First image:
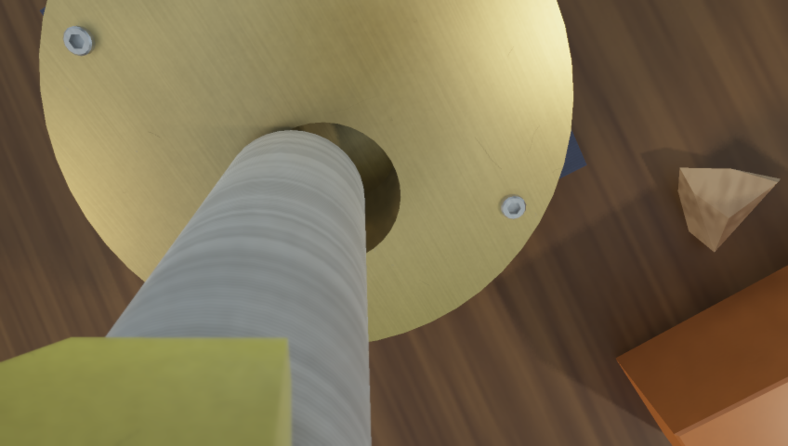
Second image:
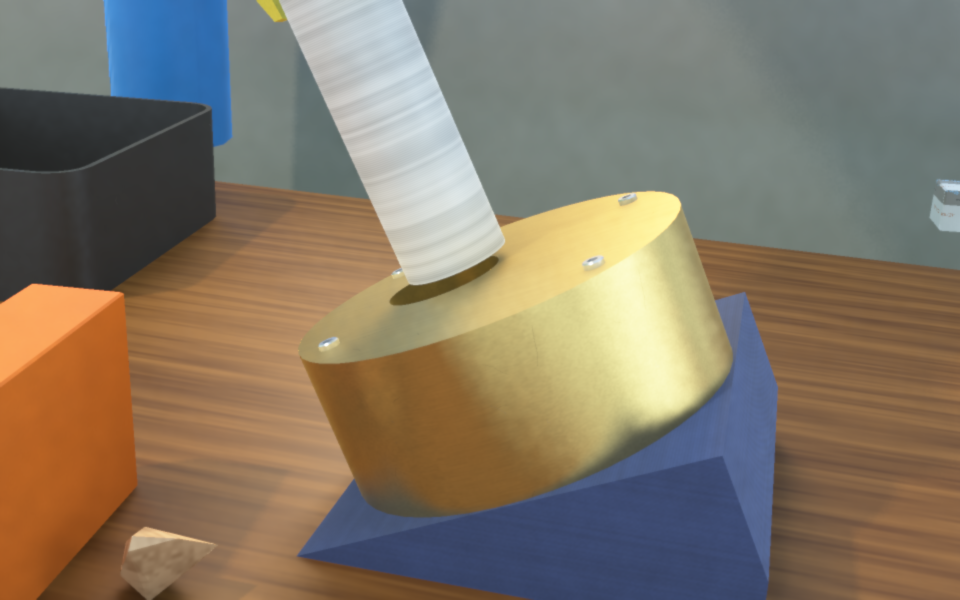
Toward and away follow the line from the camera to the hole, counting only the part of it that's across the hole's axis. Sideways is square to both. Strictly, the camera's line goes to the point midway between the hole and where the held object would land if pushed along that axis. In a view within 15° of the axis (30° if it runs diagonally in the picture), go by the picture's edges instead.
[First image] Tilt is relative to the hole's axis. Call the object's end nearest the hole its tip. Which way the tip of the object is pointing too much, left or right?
It points too much to the left.
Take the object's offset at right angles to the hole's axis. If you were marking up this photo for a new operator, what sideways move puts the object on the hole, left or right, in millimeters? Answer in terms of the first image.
Right, 6 mm
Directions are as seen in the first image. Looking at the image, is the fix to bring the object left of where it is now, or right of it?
The fix is to bring it right.
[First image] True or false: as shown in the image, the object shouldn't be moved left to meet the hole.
True
